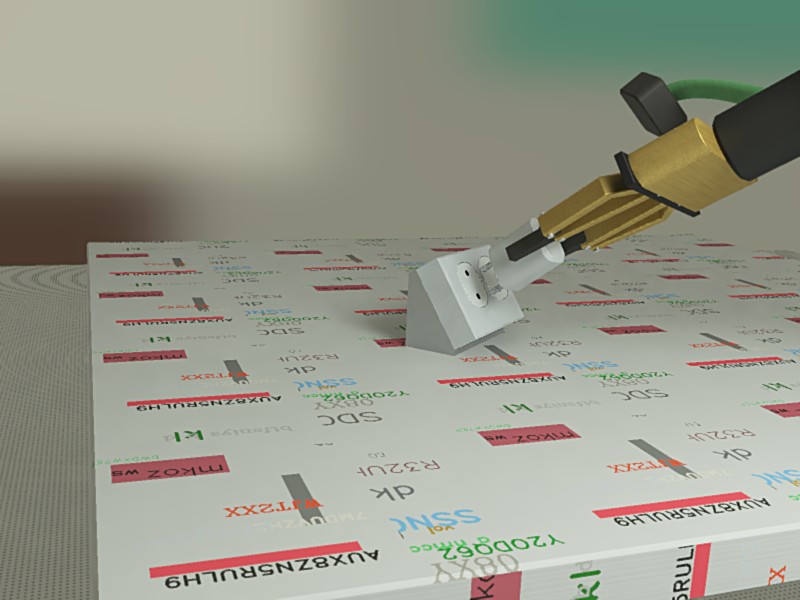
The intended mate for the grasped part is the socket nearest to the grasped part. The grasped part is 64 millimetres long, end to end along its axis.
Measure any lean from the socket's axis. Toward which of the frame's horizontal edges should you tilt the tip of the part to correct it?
Toward the top edge
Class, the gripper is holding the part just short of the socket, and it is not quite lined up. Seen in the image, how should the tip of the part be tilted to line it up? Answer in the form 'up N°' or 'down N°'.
up 6°
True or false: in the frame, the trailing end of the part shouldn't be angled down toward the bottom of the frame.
False
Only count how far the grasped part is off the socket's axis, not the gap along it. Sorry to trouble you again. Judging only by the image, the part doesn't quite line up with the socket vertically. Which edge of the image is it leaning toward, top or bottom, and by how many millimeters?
Bottom, 3 mm
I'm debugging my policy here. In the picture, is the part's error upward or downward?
Downward
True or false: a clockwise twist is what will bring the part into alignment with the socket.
False
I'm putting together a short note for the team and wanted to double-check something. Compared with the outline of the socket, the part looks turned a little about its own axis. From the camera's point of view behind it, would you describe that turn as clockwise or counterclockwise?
Clockwise
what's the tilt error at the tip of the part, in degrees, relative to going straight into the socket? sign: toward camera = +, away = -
-6°
